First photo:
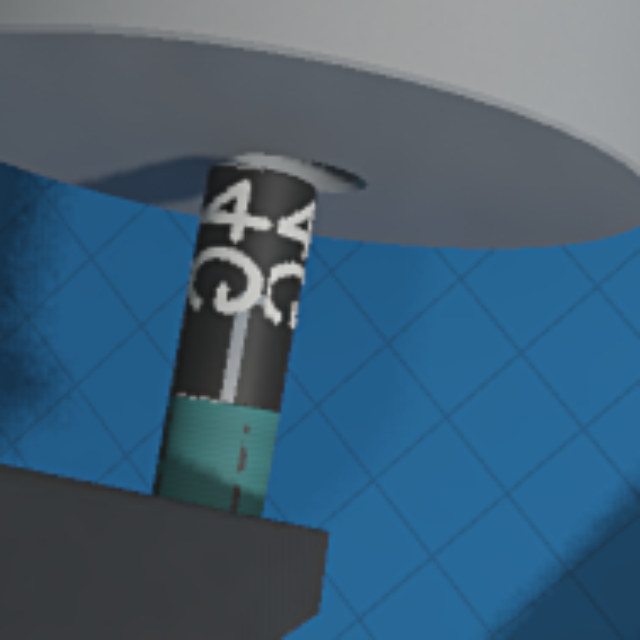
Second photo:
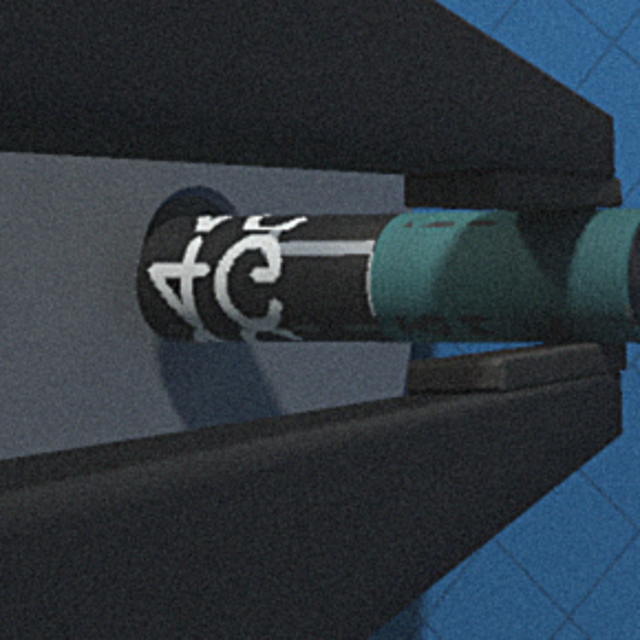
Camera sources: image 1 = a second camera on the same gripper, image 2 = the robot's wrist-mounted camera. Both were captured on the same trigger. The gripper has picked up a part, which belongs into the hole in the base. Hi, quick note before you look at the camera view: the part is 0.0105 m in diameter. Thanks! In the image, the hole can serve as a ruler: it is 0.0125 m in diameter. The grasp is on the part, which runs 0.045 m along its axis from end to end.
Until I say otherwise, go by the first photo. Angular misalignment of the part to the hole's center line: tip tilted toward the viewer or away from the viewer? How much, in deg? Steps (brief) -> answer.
If it were straight, the part would be seen about 78° from end-on
It's seen about 79° from end-on
Its tail end leans 79 - 78 = 1° away from the viewer, so its tip points toward the viewer
=> 1 degree toward

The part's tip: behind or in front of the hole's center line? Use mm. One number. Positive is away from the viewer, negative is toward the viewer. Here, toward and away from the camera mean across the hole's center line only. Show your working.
The first photo: tip at [264, 177], hole at [296, 174]
The second photo: tip at [178, 279], hole at [199, 265]
Let g be the gap along the axis, d the offset away from the first photo's camera, and s the offset to the right in the first photo
s ≈ -3.0 mm
In the first photo it looks 0.8 mm out along the axis: 0.98 g + 0.21 d = 0.8
In the second photo it looks 1.1 mm across the axis (down is positive): 0.45 d - 0.89 s = 1.1
Solving: g = 1.6 mm, d = -3.5 mm
=> -3.5

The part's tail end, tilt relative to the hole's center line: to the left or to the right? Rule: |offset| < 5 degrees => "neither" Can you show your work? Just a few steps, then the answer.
Tip at [264, 177]
30 mm back along its center line: [210, 486]
If it were straight, that would be at [222, 488]
The difference has a component of 12.0 px to the left
At about 10.79 px/mm, that's 12.0 / 10.79 = 1.1 mm
Its tail end leans asin(1.1 / 30) = 2° that way, so its tip points to the right
=> neither

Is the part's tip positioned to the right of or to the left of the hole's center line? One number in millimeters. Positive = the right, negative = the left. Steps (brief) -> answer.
Tip at [264, 177], hole at [296, 174]
Gap along the axis ≈ 1.6 mm
Pushed straight in, it lands at [266, 161]
Its miss has a component of 31.7 px to the left
Scale that way ≈ 10.45 px/mm
Offset = 31.7 / 10.45 = 3.0 mm
=> -3.0
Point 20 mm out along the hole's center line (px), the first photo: [270, 374]
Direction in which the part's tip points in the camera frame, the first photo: [0.16, -0.99, 0.05]
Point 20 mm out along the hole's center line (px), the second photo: [400, 253]
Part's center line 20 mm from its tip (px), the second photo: [385, 277]
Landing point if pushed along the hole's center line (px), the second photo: [162, 280]

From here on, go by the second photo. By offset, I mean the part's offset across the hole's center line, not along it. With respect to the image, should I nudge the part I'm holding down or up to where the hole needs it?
up

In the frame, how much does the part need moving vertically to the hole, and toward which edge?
1.1 mm, toward the top edge
